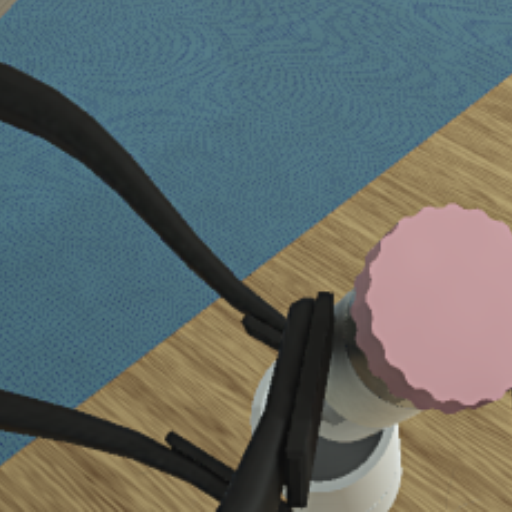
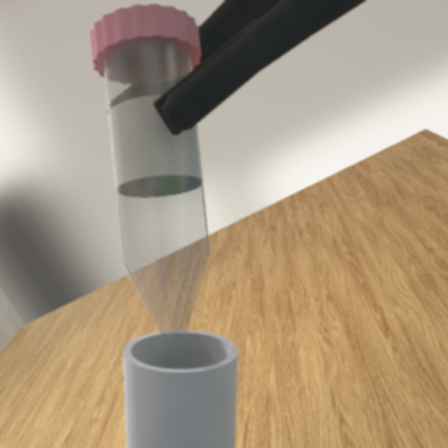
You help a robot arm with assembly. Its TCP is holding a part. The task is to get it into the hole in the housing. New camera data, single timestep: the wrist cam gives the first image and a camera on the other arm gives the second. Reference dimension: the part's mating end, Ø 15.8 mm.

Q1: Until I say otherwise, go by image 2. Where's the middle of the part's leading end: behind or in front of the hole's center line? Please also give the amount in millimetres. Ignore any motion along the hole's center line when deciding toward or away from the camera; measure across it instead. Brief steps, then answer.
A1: Image 2: tip at (174, 337), hole at (180, 349)
Image 1: tip at (317, 395), hole at (323, 412)
Let g be the gap along the axis, d the offset away from image 2's camera, and s the offset to the right in image 2
s ≈ -1.1 mm
In image 2 it looks 2.2 mm out along the axis: 0.93 g + 0.37 d = 2.2
In image 1 it looks 2.4 mm out along the axis: 0.24 g - 0.74 d - 0.63 s = 2.4
Solving: g = 2.9 mm, d = -1.4 mm
Answer: In front, 1.4 mm
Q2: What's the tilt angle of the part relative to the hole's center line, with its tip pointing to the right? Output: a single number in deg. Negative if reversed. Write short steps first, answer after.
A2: Tip at (174, 337)
50 mm back along its center line: (147, 64)
If it were straight, that would be at (173, 32)
The difference has a component of 28.7 px to the left
At about 5.96 px/mm, that's 28.7 / 5.96 = 4.8 mm
Its tail end leans asin(4.8 / 50) = 6° that way, so its tip points to the right
Answer: 6
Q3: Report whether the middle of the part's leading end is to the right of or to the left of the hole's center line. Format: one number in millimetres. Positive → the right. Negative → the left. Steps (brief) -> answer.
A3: Tip at (174, 337), hole at (180, 349)
Gap along the axis ≈ 2.9 mm
Pushed straight in, it lands at (174, 352)
Its miss has a component of 5.9 px to the left
Scale that way ≈ 5.49 px/mm
Offset = 5.9 / 5.49 = 1.1 mm
Answer: -1.1
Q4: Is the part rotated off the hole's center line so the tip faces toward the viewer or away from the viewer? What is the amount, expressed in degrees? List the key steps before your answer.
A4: If it were straight, the part would be seen about 70° from end-on
It's seen about 89° from end-on
Its tail end leans 89 - 70 = 19° away from the viewer, so its tip points toward the viewer
Answer: Toward, 19 degrees
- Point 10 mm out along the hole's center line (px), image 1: (317, 394)
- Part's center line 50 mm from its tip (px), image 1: (440, 313)
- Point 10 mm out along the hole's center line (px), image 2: (180, 297)
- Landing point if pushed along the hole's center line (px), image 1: (319, 400)
